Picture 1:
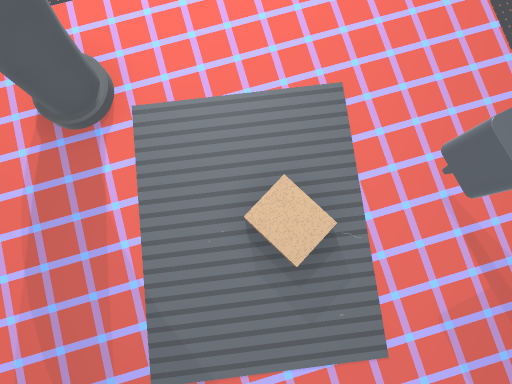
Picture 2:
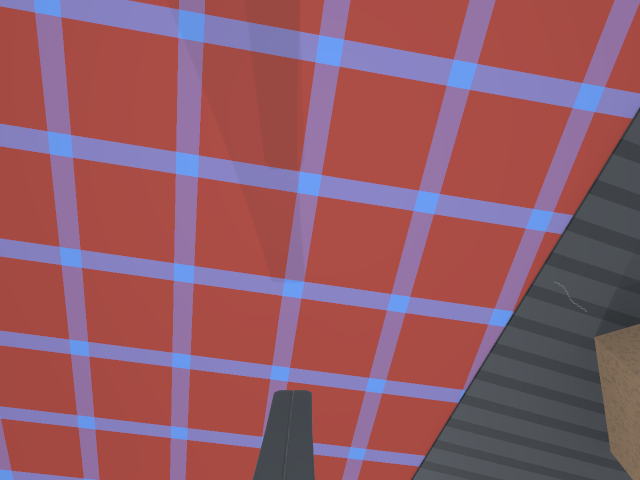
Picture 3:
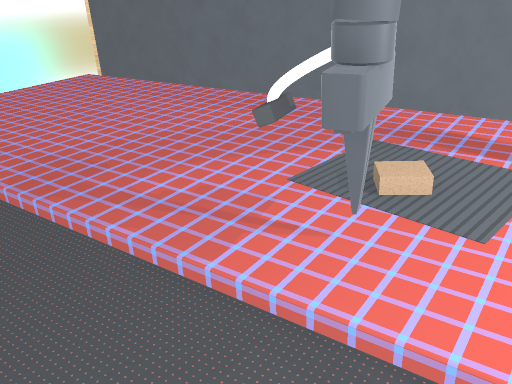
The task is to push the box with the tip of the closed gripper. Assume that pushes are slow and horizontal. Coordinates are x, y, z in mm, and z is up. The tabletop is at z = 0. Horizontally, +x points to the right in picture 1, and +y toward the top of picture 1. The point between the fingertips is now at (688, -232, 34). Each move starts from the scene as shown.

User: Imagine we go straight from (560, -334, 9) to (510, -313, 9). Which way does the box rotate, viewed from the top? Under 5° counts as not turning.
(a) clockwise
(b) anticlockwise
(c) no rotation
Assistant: a

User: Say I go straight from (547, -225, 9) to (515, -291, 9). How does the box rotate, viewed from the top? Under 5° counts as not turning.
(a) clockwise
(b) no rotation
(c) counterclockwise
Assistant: b

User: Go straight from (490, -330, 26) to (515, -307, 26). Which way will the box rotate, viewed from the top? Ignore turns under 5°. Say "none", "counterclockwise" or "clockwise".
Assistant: counterclockwise

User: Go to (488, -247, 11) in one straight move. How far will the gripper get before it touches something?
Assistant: About 158 mm

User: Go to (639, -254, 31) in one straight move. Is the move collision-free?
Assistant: Yes

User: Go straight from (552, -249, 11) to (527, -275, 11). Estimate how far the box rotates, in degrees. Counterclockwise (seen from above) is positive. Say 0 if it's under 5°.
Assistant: 0

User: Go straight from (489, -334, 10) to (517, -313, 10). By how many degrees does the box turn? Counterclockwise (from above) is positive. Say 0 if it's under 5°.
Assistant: 15

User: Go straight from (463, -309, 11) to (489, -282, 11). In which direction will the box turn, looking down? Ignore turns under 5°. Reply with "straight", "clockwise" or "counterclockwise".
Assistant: clockwise

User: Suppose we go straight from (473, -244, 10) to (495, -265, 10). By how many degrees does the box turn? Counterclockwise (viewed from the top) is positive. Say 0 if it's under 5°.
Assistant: 0

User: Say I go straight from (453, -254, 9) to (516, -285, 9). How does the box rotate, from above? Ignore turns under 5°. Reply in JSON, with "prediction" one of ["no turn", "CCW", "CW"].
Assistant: {"prediction": "no turn"}

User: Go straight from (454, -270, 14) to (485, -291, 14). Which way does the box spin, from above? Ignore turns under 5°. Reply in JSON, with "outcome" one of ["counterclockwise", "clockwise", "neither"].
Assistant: {"outcome": "counterclockwise"}

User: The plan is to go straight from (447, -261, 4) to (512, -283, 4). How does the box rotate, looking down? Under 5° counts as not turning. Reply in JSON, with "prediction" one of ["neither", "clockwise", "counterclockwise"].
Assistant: {"prediction": "neither"}

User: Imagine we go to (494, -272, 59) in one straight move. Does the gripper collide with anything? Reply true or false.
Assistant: false

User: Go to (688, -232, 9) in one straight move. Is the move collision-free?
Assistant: Yes
